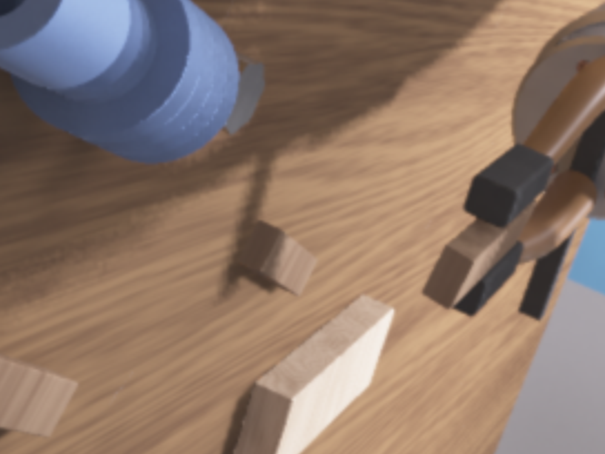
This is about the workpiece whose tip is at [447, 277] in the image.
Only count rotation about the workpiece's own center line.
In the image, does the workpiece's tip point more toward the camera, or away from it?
Toward
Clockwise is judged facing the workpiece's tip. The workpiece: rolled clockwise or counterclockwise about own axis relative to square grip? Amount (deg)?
Clockwise, 8 degrees
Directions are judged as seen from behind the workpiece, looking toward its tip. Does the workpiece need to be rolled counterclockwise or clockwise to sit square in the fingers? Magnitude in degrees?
Clockwise, 8 degrees
